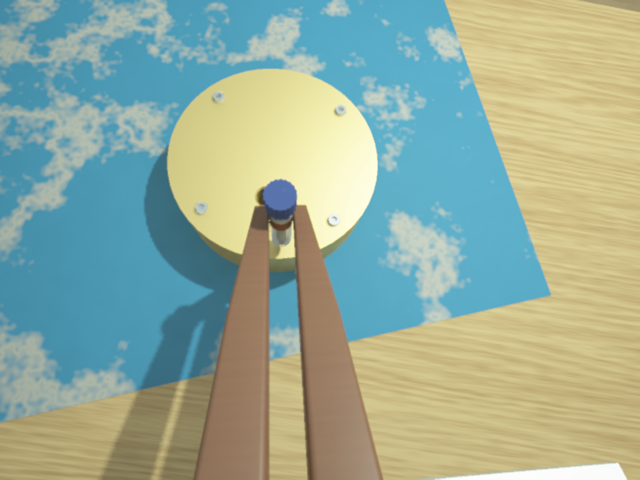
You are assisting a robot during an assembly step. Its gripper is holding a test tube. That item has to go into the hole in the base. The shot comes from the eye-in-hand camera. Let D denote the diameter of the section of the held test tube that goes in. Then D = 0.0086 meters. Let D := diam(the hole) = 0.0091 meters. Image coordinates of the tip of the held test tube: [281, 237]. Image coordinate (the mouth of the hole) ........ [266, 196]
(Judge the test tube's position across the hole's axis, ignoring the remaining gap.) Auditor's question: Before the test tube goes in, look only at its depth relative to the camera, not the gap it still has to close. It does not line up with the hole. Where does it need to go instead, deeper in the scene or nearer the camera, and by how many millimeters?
Deeper in the scene, 23 mm
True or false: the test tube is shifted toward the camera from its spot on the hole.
True
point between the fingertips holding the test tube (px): [280, 214]
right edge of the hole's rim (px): [276, 195]
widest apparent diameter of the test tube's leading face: 18 px
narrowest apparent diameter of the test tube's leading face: 17 px
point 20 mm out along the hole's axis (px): [264, 178]
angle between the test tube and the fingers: 62°
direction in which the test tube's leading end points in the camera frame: [-0.09, 0.26, 0.96]
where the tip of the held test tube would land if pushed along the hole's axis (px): [281, 242]
